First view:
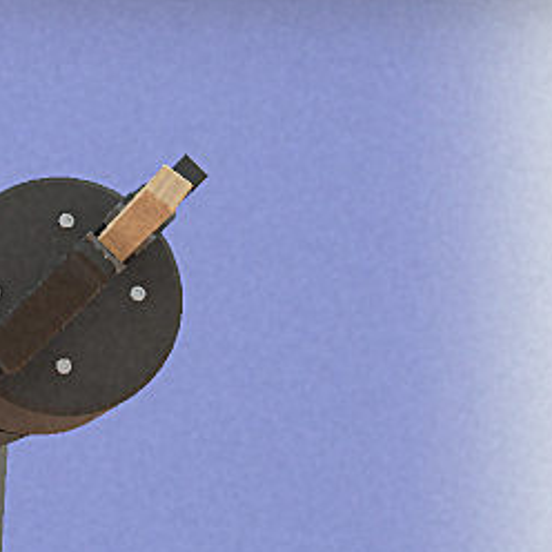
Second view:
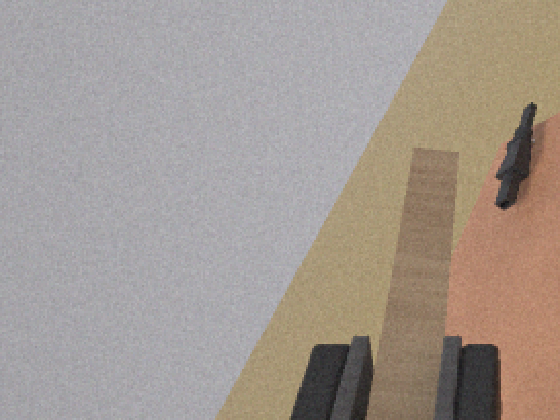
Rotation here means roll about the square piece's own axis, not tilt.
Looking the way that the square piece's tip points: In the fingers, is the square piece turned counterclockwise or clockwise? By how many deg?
Clockwise, 9°
